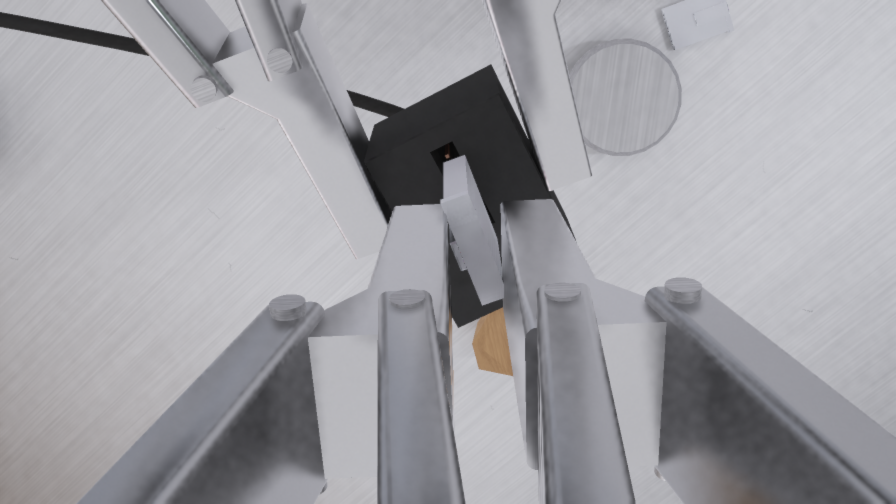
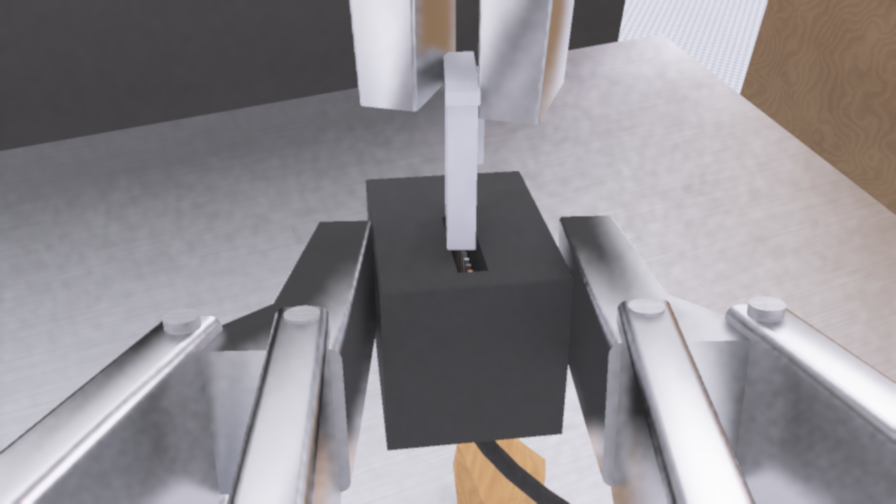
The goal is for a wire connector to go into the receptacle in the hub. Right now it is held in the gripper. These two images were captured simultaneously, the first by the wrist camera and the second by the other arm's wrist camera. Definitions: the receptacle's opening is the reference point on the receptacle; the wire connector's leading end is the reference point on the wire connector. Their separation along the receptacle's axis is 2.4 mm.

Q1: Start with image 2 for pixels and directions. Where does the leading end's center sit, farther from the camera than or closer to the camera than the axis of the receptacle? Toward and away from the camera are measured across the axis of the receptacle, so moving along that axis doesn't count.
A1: Farther
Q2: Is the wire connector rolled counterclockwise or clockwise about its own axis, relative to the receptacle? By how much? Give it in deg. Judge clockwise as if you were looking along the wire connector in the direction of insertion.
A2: Clockwise, 6.4 deg
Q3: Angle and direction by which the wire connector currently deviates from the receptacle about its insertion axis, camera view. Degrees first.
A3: 6.4° clockwise
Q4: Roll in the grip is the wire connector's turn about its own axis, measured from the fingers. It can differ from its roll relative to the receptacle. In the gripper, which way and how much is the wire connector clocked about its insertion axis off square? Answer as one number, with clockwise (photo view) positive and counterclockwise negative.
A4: -18.4°
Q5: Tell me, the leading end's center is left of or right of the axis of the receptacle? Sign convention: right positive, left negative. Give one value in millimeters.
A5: -0.8
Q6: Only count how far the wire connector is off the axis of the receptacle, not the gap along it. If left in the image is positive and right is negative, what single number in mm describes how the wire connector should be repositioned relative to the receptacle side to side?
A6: -0.8 mm
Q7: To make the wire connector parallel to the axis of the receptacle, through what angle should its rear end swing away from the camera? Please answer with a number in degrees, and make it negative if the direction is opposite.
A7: 0.0
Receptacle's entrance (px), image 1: [463, 188]
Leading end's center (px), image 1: [470, 200]
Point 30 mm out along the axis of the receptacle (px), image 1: [467, 242]
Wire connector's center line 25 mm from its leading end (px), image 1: [475, 247]
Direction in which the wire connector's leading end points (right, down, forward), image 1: [0.00, -0.38, 0.92]
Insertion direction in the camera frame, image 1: [-0.01, -0.38, 0.92]
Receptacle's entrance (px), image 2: [463, 242]
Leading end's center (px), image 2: [459, 223]
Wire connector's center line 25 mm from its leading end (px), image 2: [460, 81]
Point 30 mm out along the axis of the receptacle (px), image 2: [465, 69]
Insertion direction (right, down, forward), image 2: [0.00, 0.87, 0.49]
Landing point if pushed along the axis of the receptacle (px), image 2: [459, 235]
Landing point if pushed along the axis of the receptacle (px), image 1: [470, 197]
